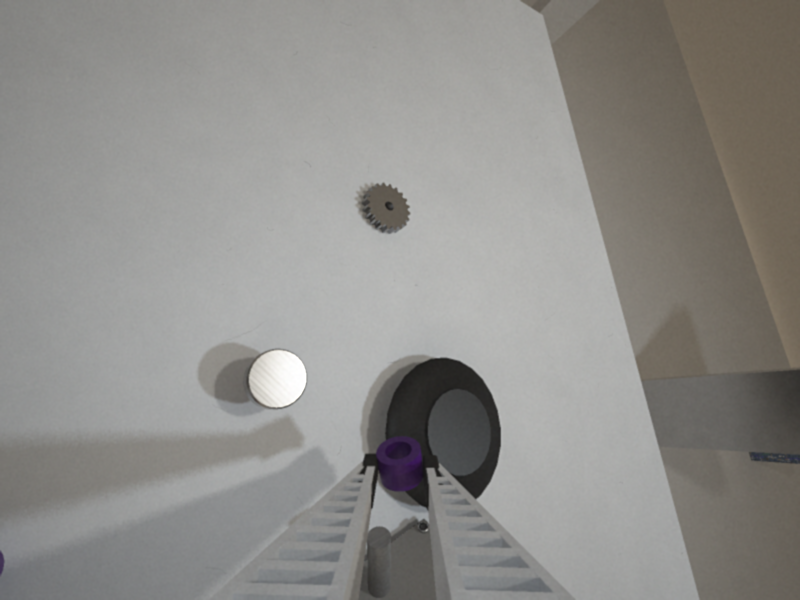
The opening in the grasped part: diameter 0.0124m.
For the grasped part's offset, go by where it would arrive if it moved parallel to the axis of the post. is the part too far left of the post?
no

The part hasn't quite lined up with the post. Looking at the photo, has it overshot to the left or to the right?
It has overshot to the right.

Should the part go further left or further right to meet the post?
left

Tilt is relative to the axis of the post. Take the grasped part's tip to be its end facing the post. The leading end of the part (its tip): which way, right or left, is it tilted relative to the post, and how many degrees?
Right, 8°

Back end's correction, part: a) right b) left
a

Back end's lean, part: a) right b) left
b

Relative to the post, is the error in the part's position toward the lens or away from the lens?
Away from the lens

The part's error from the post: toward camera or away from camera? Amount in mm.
Away from camera, 7.2 mm.

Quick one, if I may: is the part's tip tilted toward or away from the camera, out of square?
Toward

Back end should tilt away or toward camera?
toward
